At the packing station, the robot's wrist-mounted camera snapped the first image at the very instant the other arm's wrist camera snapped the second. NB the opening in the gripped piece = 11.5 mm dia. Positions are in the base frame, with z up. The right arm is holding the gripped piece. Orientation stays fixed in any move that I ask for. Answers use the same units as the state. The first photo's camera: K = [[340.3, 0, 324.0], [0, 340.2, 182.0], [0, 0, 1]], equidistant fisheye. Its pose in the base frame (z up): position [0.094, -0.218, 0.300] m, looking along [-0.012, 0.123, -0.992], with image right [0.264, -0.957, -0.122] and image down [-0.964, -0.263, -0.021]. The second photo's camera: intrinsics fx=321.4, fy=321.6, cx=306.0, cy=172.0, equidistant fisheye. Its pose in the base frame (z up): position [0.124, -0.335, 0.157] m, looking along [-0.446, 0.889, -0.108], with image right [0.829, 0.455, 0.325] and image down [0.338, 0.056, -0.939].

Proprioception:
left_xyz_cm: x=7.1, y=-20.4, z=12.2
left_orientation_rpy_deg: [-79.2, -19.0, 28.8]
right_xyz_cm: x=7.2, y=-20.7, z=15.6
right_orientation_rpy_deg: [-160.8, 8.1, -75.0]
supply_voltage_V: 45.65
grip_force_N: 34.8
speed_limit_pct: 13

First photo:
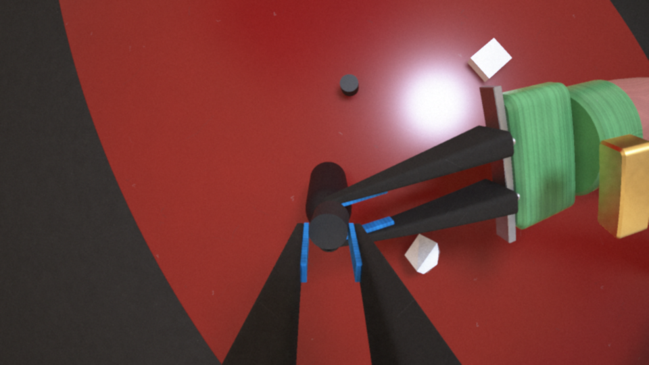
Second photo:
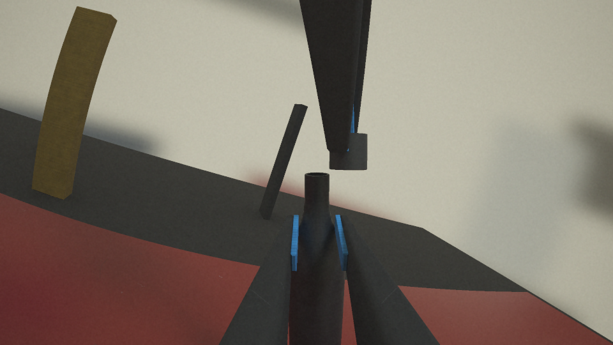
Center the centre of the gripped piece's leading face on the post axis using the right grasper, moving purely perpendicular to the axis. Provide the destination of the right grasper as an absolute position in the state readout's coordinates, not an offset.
x=5.9, y=-20.9, z=15.2
